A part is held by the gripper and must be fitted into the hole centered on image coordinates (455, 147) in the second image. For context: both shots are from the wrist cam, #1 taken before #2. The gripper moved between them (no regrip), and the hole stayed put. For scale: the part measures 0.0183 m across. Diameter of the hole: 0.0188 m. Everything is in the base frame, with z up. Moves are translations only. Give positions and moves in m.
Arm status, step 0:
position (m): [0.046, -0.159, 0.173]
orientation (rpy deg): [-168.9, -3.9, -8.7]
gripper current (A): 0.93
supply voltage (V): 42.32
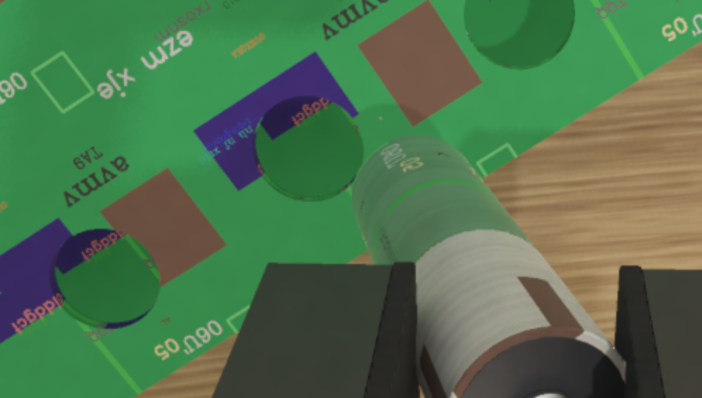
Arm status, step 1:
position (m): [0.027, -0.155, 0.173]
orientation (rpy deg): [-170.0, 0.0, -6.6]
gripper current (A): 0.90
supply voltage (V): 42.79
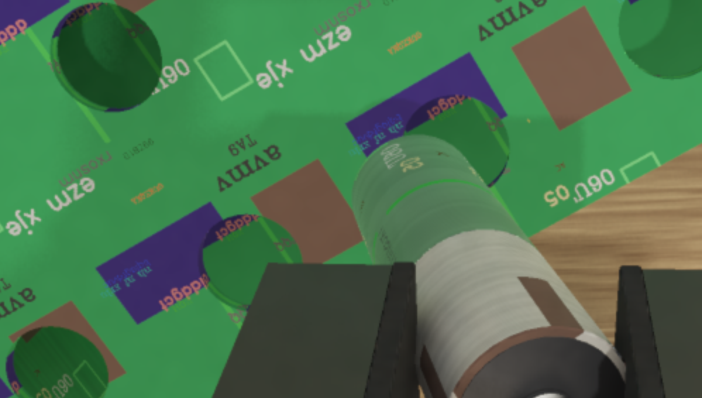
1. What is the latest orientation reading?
[-170.0, 0.0, -6.6]
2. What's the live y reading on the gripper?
-0.155
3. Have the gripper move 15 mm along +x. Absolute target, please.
[0.042, -0.155, 0.173]
